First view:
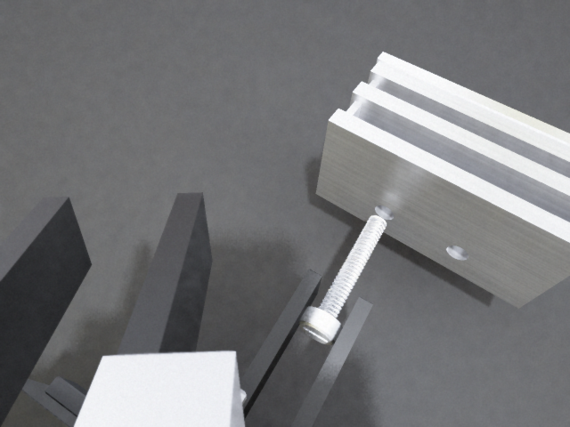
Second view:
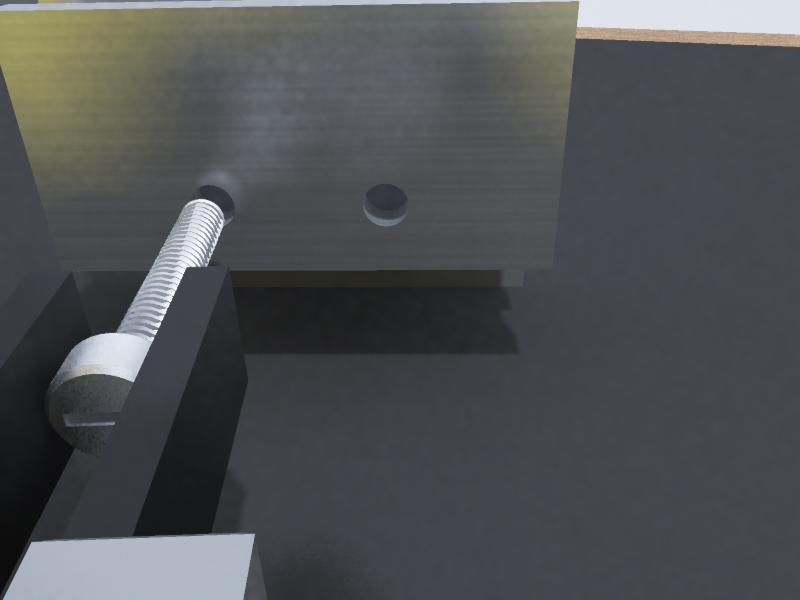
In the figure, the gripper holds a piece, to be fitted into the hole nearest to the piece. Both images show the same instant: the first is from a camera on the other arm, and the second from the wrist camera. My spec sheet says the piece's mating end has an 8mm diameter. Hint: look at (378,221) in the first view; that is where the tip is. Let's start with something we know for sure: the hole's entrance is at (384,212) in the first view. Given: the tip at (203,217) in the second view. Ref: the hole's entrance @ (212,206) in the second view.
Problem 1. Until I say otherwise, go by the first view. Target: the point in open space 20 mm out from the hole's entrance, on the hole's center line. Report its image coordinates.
(362,246)
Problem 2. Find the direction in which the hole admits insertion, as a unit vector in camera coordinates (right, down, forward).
[0.56, -0.70, 0.45]
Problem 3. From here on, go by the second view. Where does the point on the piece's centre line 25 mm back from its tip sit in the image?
(170,287)
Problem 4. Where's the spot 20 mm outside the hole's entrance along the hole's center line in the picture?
(181,253)
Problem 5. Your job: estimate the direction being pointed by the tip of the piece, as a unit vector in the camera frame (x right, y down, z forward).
[-0.03, -0.53, 0.85]
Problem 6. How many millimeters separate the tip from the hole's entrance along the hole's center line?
5 mm
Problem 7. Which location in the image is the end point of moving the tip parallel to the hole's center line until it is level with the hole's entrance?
(211,206)
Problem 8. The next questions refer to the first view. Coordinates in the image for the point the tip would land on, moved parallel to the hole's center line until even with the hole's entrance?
(384,212)
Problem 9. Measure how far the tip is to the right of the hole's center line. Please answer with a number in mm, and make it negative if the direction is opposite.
0
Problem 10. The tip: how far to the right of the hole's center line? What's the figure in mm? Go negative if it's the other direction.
0
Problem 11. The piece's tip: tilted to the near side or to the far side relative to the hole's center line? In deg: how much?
1° to the near side
